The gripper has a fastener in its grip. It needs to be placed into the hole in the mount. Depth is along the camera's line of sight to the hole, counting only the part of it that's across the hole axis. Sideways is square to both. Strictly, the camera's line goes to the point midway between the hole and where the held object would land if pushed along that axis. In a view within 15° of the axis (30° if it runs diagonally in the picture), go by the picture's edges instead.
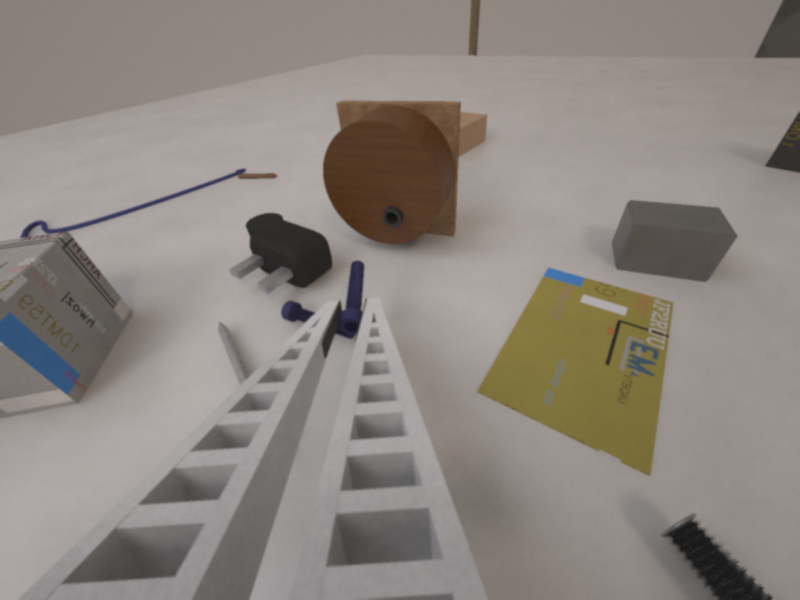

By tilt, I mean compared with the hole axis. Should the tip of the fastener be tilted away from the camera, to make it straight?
No

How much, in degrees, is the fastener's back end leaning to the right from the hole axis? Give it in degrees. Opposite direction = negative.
18

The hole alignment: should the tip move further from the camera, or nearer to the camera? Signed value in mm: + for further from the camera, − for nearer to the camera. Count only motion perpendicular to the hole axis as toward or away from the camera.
-0.3

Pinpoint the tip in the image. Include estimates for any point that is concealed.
[357, 265]

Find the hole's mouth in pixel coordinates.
[391, 218]

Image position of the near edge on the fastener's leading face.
[360, 260]

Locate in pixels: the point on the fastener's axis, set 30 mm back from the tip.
[352, 314]

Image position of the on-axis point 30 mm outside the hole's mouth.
[367, 250]

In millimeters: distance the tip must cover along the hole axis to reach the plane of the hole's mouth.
41.4 mm

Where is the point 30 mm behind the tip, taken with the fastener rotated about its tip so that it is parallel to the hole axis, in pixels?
[322, 312]

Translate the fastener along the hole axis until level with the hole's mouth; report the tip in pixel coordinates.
[392, 219]
